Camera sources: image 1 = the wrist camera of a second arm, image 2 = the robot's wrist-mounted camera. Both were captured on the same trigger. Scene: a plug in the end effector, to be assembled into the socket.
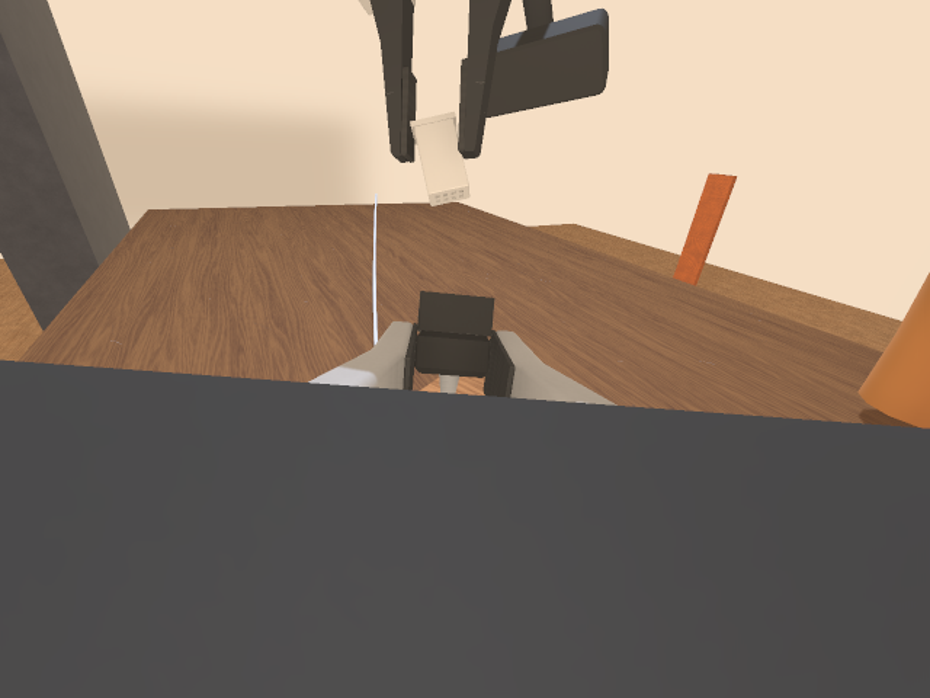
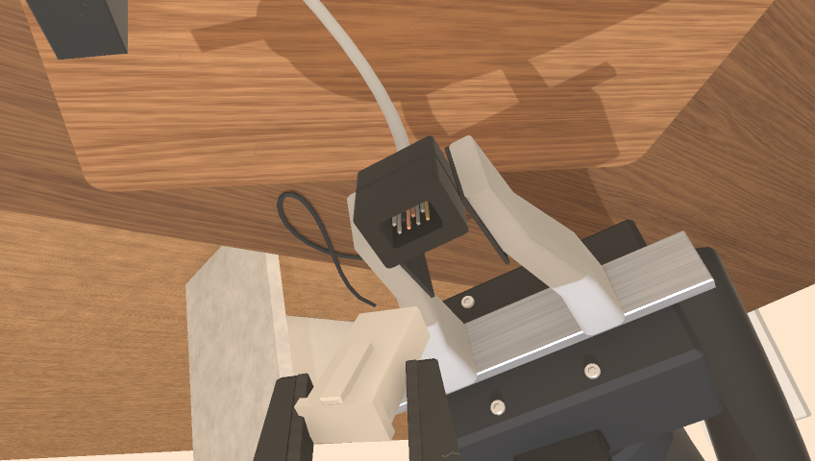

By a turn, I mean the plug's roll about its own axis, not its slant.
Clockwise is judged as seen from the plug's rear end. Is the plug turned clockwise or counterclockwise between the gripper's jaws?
counterclockwise
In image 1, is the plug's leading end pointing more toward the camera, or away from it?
toward
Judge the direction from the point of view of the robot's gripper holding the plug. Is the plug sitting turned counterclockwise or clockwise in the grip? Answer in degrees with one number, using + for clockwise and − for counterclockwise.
-12
